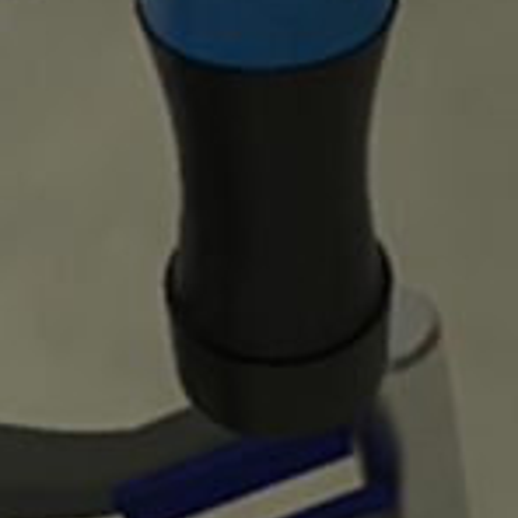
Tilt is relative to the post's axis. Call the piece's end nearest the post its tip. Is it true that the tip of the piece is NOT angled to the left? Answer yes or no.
no

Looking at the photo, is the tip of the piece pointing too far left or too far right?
It's pointing too far left.

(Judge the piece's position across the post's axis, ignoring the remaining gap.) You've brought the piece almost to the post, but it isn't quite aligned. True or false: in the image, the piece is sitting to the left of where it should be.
True

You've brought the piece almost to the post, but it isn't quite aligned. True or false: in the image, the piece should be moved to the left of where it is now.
False

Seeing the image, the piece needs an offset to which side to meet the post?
The right

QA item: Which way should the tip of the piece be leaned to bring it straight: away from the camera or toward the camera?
The tip should be leaned 4° toward the camera.

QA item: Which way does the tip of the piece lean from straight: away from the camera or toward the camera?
The tip leans 4° away from the camera.

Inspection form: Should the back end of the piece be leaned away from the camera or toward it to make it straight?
The back end should be leaned 4° away from the camera.

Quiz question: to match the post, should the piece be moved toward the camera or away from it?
Away from it

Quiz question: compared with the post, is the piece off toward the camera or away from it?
Toward it
